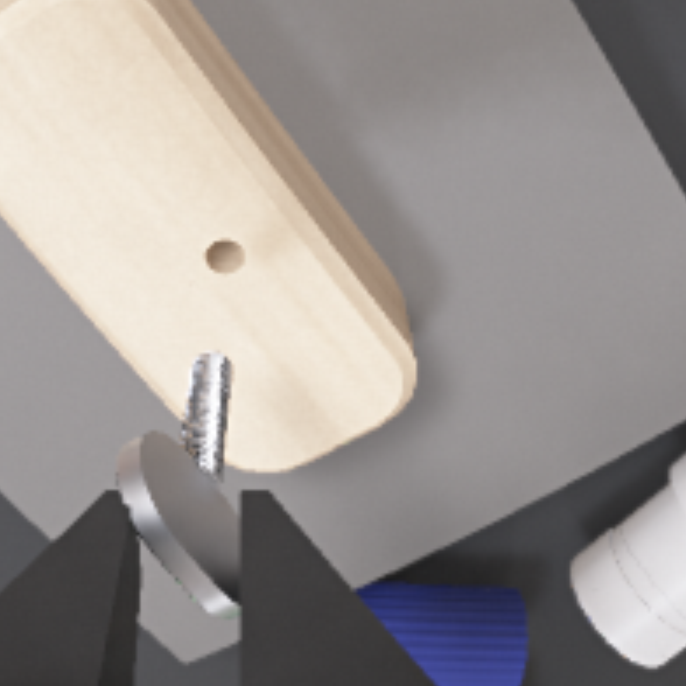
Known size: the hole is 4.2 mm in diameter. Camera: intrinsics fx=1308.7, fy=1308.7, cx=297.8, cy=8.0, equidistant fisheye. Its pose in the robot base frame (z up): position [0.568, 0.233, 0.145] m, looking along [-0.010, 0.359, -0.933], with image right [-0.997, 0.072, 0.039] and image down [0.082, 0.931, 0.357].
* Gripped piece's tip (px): (212, 368)
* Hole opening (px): (225, 257)
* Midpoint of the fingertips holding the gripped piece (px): (190, 533)
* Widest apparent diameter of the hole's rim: 41 px
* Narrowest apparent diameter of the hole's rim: 34 px
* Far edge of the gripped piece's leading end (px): (212, 386)
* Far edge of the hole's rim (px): (224, 274)
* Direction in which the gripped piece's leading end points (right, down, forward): [0.01, -0.24, 0.97]

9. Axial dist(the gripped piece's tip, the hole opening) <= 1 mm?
No
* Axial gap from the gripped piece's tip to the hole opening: 16.0 mm
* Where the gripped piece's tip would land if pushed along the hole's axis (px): (215, 277)

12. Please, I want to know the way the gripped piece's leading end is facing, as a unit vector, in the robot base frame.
[-0.04, 0.12, -0.99]

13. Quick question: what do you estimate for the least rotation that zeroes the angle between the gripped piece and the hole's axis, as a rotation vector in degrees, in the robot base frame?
[-7, -2, 0]

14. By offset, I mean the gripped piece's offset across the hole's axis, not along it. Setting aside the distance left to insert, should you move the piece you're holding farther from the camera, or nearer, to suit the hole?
Nearer

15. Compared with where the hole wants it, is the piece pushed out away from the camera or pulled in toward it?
Pushed out

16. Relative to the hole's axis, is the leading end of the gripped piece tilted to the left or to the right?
Right

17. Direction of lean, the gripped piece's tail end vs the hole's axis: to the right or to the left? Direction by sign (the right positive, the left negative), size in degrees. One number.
-3

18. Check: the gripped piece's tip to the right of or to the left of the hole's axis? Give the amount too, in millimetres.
Left, 1.0 mm

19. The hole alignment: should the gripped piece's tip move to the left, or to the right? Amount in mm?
Right, 1.0 mm

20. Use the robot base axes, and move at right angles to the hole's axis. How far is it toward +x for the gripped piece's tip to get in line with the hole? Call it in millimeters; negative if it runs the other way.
-1.3

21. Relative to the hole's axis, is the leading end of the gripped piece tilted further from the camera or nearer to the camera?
Further

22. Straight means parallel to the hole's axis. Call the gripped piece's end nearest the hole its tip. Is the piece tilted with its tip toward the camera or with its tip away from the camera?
It's tilted 7° with its tip away from the camera.
